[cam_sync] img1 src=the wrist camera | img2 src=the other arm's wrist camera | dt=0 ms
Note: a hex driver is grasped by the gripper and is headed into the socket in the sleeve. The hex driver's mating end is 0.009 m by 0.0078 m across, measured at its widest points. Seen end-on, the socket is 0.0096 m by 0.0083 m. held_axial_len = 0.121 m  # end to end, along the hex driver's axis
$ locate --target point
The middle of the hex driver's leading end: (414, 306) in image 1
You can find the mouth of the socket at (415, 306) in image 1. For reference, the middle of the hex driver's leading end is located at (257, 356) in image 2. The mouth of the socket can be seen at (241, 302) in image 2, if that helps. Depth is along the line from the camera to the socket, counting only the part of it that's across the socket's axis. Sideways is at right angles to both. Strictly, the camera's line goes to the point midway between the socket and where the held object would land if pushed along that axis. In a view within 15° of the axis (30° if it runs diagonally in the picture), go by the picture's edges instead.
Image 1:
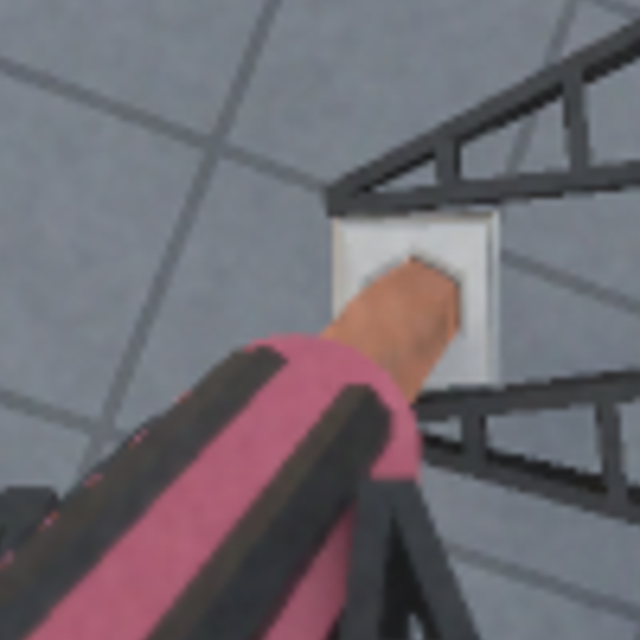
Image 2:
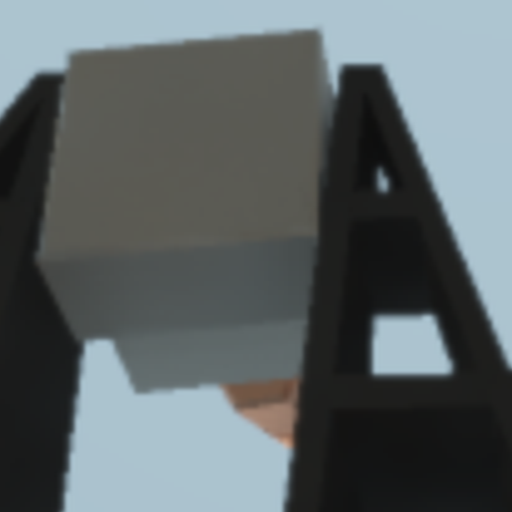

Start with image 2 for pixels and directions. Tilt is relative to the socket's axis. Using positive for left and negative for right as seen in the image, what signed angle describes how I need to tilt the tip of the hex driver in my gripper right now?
-13.7°

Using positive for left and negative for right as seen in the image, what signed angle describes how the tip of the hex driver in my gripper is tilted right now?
13.7°

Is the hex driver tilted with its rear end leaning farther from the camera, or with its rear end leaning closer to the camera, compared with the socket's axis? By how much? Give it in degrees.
Farther, 5.2°
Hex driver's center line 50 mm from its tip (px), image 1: (286, 472)
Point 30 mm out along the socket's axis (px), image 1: (411, 311)
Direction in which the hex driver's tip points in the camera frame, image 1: [0.06, -0.07, 1.00]
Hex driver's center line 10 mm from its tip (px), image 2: (297, 386)
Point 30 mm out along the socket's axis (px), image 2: (292, 457)
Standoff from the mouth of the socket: 9 mm
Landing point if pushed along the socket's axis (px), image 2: (239, 301)
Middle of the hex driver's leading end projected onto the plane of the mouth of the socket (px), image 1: (415, 304)
